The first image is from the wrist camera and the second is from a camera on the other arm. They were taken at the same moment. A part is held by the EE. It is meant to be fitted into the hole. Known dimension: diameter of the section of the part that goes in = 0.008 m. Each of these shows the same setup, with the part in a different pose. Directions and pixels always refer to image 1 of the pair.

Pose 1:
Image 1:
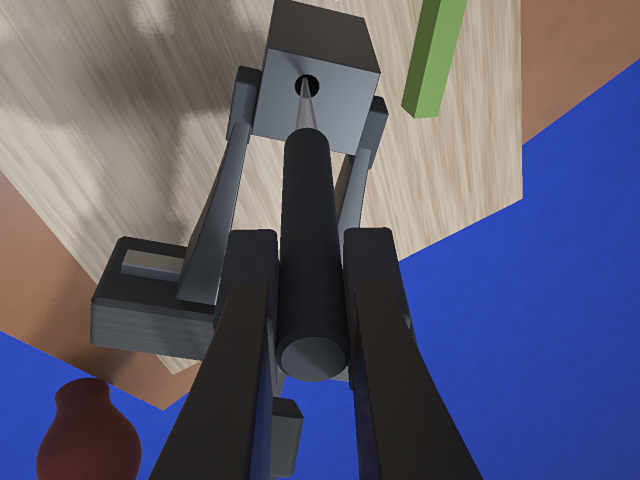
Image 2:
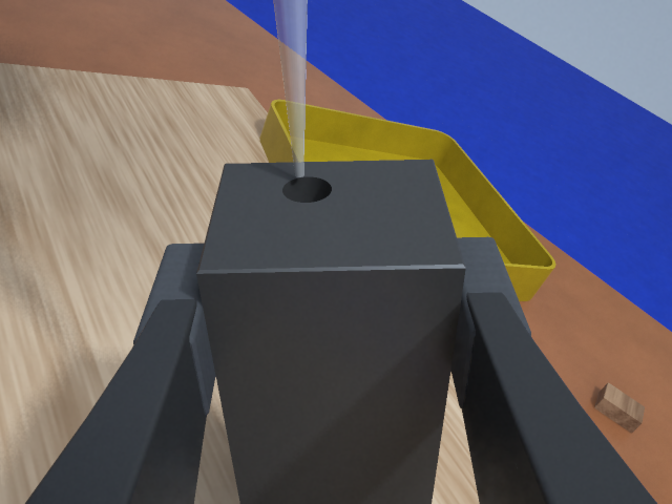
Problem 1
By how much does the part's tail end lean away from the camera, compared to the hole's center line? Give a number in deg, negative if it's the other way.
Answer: -1.1

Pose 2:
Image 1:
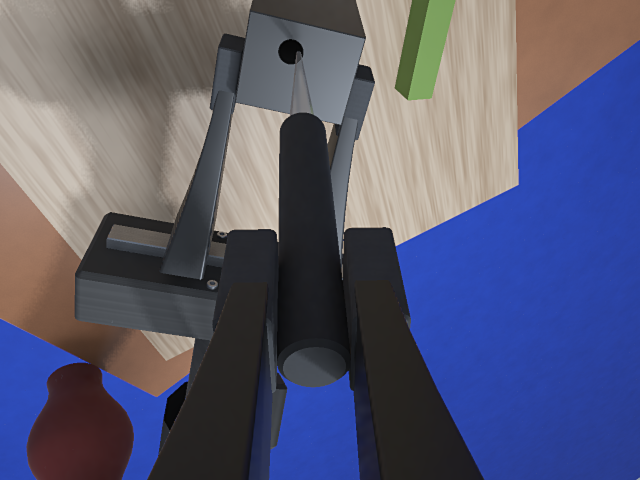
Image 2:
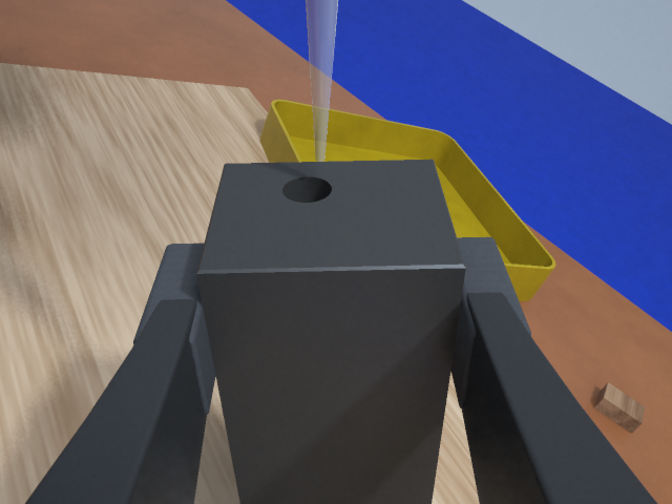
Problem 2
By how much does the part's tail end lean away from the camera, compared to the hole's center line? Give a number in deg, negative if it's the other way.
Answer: 3.3

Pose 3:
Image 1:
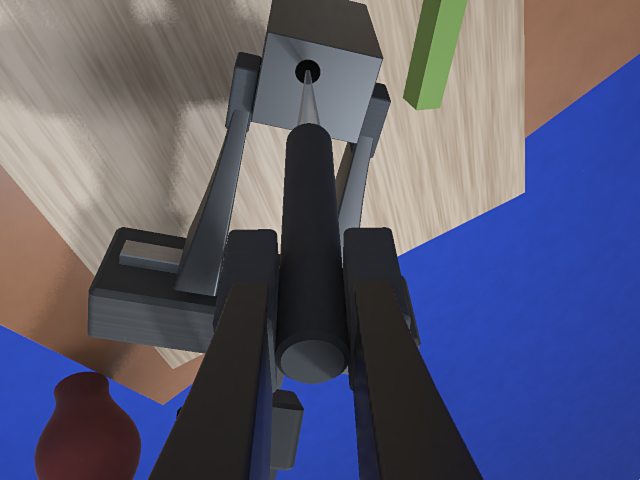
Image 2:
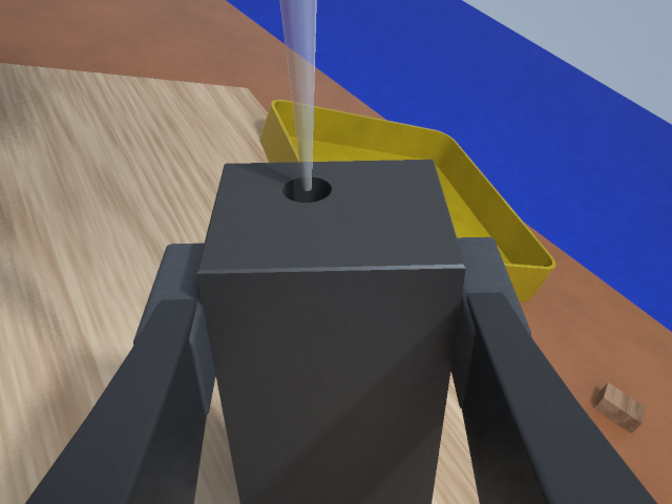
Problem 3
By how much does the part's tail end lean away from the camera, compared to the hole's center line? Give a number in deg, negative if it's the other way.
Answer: 0.0

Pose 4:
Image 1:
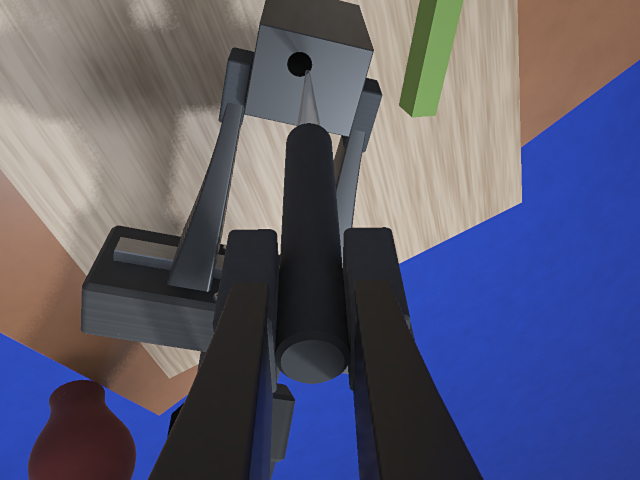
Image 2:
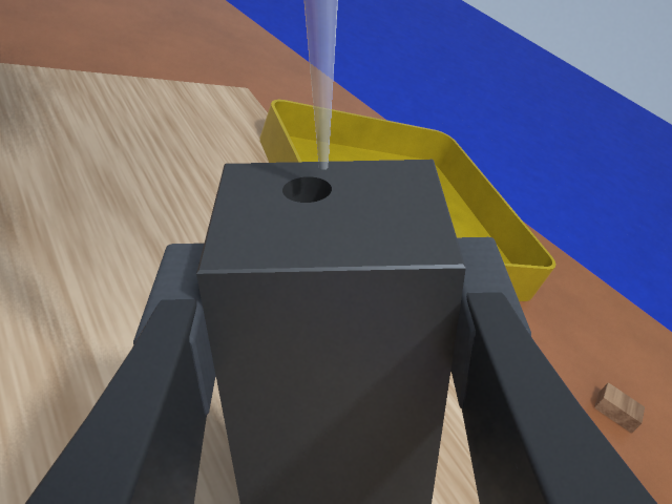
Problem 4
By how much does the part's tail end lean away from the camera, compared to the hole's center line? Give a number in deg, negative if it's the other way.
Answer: 2.1

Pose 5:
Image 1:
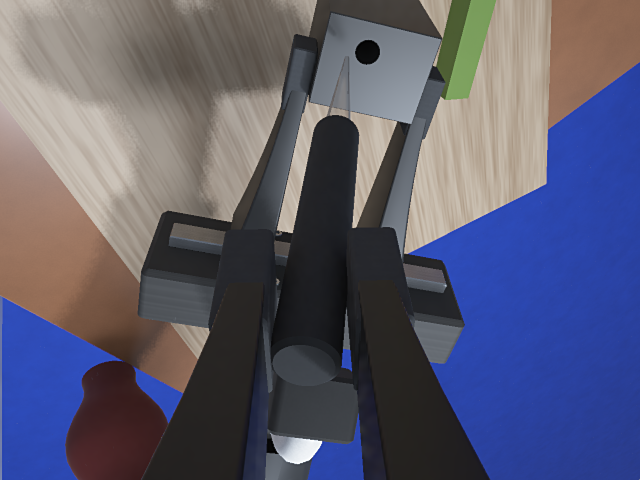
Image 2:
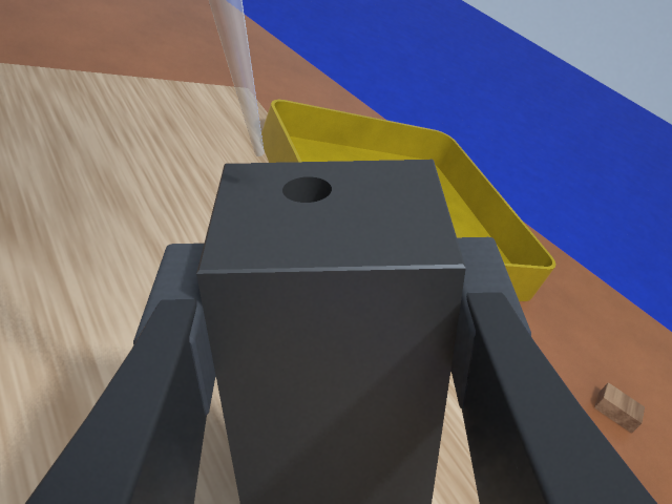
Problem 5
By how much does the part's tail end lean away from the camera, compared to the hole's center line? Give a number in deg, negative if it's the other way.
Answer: 1.0

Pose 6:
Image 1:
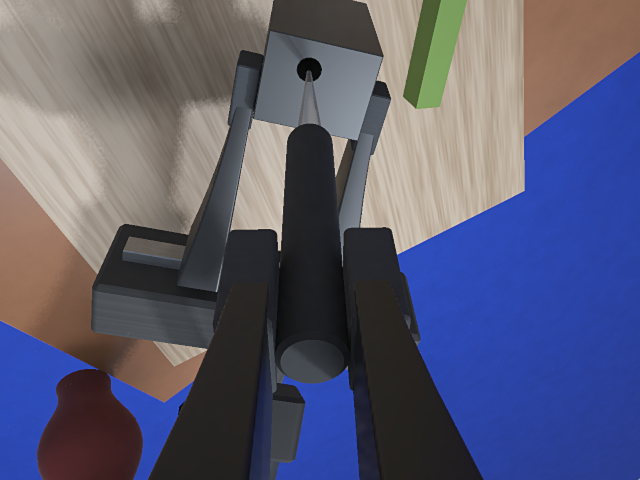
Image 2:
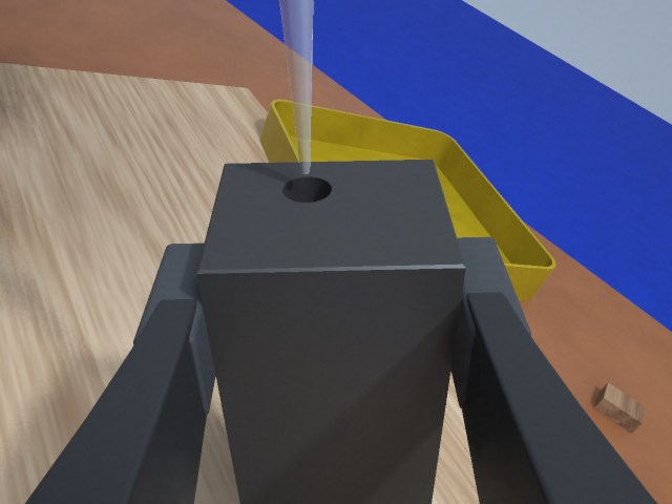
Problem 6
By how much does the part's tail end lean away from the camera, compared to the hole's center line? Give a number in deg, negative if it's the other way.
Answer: -0.1
